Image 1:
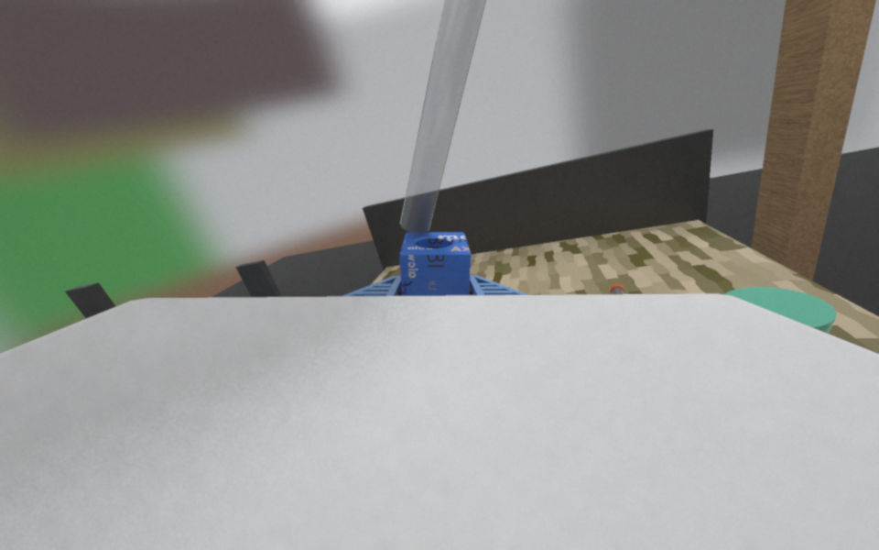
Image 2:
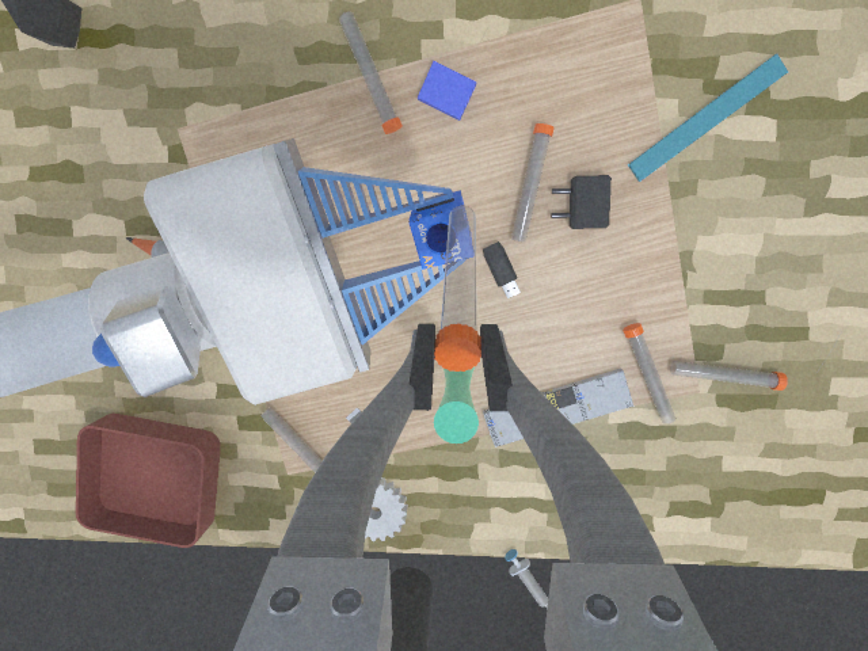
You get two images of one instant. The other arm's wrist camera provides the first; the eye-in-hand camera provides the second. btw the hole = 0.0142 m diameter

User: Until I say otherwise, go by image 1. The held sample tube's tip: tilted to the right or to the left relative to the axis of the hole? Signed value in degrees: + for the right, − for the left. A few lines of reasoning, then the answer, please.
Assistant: Tip at (414, 228)
50 mm back along its center line: (444, 91)
If it were straight, that would be at (409, 87)
The difference has a component of 35.1 px to the right
At about 2.94 px/mm, that's 35.1 / 2.94 = 11.9 mm
Its tail end leans asin(11.9 / 50) = 14° that way, so its tip points to the left
Answer: -14

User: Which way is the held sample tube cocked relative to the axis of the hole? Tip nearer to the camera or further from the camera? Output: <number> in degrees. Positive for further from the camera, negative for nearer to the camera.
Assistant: 6

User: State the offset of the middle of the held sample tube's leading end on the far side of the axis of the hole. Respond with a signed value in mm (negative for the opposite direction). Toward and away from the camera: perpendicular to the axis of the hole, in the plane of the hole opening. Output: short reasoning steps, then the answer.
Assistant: Image 1: tip at (414, 228), hole at (433, 241)
Image 2: tip at (462, 216), hole at (441, 238)
Let g be the gap along the axis, d the offset away from image 1's camera, and s the offset to the right in image 1
s ≈ -7.5 mm
In image 1 it looks 5.5 mm out along the axis: 0.95 g + 0.31 d + 0.01 s = 5.5
In image 2 it looks 9.2 mm across the axis (right is positive): 0.94 d + 0.34 s = 9.2
Solving: g = 1.8 mm, d = 12.5 mm
Answer: 12.5
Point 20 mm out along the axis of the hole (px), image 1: (433, 187)
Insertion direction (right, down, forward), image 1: [0.00, 0.91, 0.41]
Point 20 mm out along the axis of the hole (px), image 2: (440, 251)
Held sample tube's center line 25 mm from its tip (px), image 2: (461, 245)
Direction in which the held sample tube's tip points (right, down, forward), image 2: [0.06, -0.65, 0.76]
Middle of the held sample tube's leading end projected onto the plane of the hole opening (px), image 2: (462, 215)
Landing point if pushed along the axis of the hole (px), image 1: (414, 232)

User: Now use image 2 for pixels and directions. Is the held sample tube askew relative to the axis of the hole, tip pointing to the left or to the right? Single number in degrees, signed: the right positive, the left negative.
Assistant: 2

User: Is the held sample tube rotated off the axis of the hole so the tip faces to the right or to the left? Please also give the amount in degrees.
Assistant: Right, 2 degrees
